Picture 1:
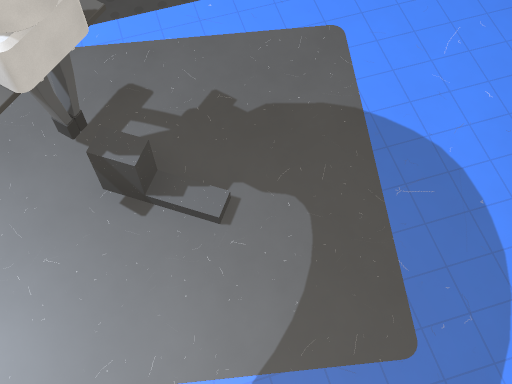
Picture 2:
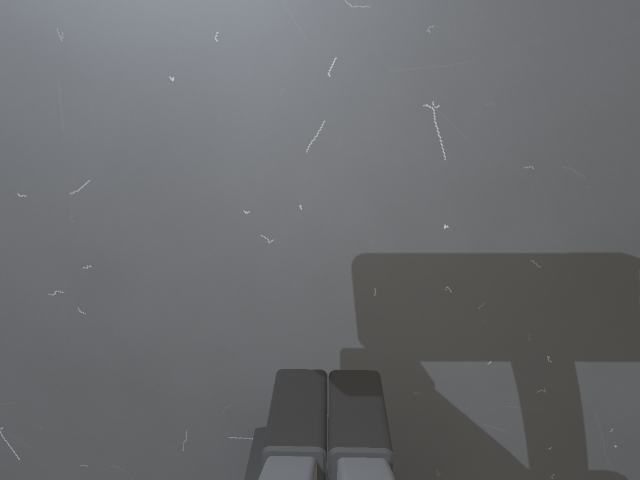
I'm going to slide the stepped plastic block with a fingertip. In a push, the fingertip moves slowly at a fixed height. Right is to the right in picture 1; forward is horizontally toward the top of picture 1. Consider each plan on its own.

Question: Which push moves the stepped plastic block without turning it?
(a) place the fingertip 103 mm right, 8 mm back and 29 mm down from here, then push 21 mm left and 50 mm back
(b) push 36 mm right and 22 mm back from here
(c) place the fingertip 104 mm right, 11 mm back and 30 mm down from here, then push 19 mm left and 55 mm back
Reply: (b)
